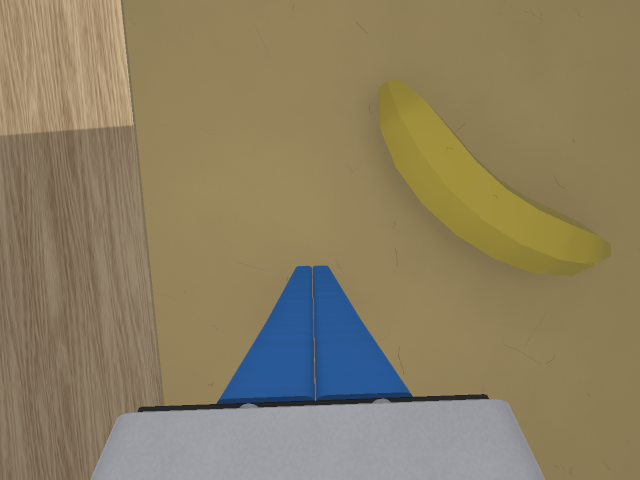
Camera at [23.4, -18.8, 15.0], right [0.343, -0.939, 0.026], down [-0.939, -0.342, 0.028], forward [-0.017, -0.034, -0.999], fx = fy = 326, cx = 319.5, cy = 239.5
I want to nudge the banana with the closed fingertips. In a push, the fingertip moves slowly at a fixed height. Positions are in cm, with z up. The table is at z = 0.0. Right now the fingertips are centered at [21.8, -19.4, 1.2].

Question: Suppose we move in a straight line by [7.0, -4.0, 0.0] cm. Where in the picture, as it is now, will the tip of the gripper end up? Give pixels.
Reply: [457, 150]

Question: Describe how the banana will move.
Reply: It slides, and turns clockwise by about 30° (seen from above).

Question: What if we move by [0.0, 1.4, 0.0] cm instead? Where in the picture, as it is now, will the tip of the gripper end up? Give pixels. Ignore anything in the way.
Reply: [281, 261]

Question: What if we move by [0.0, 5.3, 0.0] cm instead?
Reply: [192, 229]
